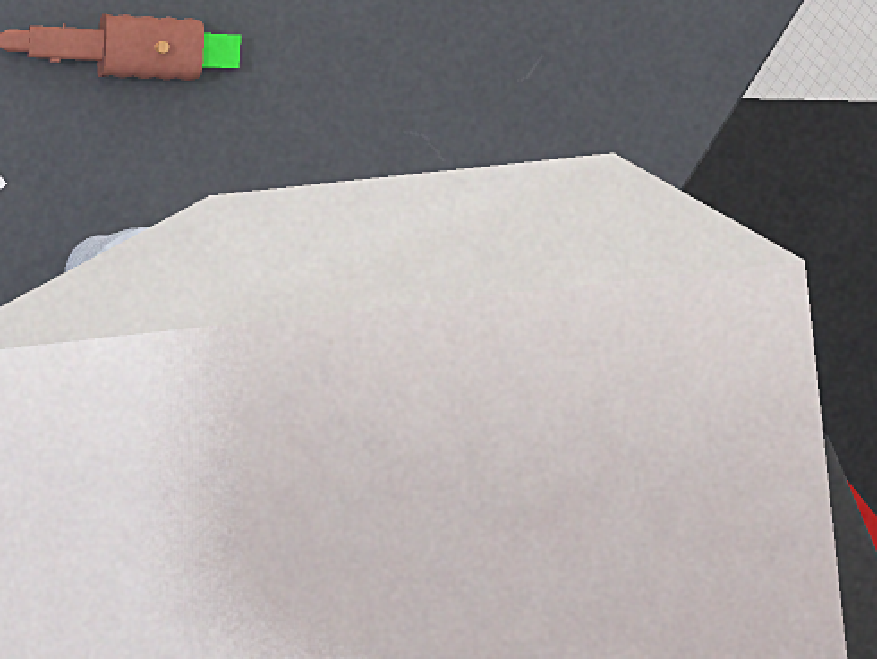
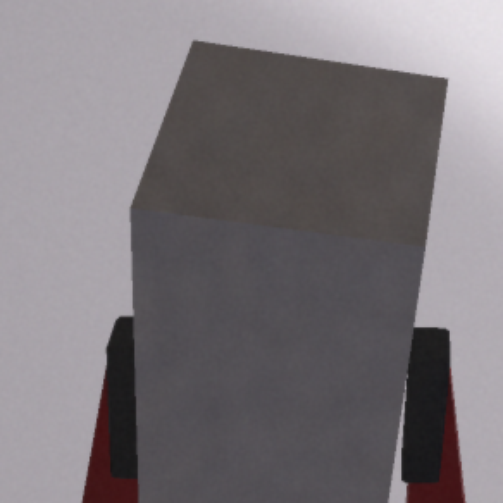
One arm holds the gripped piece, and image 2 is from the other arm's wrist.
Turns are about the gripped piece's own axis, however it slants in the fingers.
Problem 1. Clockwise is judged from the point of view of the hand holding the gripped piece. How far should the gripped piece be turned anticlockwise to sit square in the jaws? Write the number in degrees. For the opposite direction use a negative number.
-5
